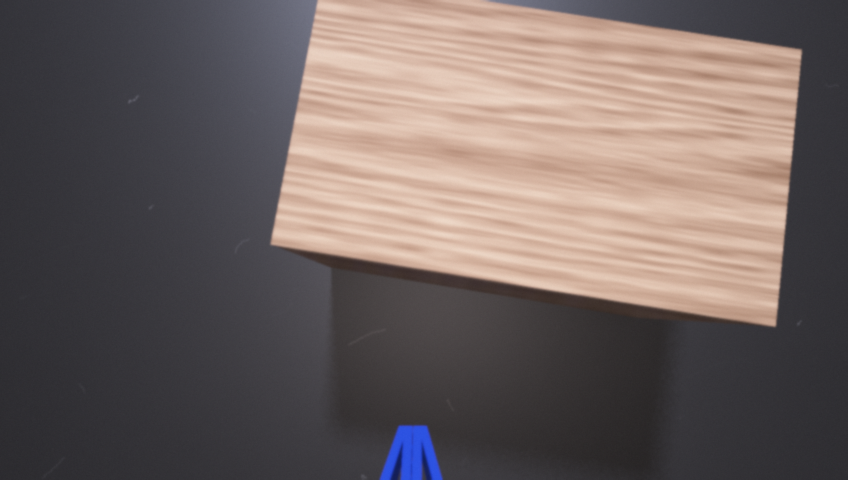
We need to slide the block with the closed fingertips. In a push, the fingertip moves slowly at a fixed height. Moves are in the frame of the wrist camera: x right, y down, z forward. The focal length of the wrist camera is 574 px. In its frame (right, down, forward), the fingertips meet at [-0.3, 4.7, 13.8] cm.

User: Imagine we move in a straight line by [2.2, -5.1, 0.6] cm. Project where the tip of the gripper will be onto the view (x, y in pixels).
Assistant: [500, 225]

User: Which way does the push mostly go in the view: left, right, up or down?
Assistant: up

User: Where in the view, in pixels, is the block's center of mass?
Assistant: [513, 183]

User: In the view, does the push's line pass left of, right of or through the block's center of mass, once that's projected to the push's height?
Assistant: Through it

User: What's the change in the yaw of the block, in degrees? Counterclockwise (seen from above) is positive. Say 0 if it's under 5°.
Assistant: 0
